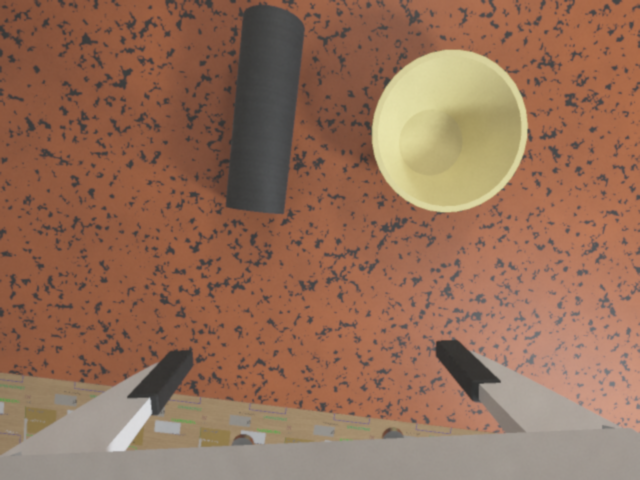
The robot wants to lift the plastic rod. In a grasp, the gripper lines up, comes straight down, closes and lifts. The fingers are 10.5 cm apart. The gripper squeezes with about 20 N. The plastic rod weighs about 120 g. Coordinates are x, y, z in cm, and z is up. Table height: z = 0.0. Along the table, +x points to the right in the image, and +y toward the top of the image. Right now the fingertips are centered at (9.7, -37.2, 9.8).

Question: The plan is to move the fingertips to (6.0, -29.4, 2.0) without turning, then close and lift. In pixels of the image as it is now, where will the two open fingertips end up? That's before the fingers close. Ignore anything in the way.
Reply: (172, 183) and (336, 179)

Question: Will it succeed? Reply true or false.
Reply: true

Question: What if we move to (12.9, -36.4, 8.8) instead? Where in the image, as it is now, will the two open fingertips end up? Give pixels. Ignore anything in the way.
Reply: (270, 329) and (494, 321)

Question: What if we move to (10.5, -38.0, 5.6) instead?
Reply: (234, 334) and (418, 327)

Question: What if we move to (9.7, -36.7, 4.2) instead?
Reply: (226, 304) and (399, 298)
